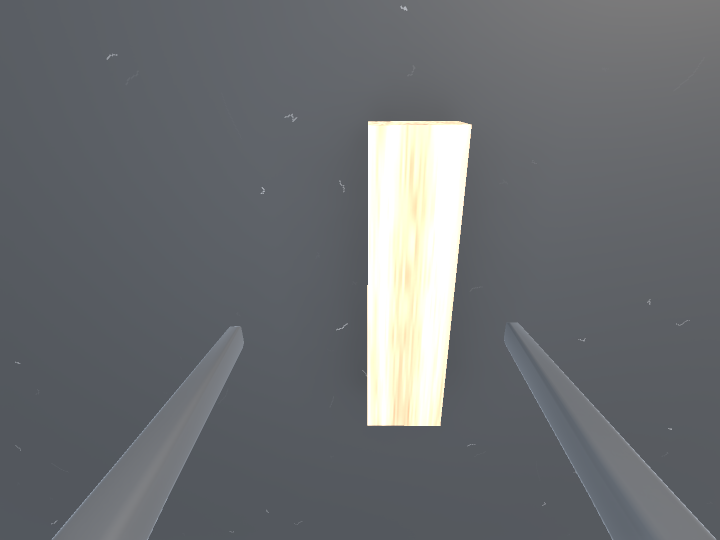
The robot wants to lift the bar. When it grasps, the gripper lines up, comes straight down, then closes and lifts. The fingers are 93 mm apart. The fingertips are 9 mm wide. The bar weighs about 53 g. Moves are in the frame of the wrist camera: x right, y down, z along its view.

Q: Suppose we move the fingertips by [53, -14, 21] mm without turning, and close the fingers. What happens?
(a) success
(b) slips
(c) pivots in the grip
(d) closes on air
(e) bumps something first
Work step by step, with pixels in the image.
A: Open fingertips: [386, 293] and [615, 289]
Their height above the table: 9 mm
Way in: a finger hits the bar at [387, 299].
Answer: e
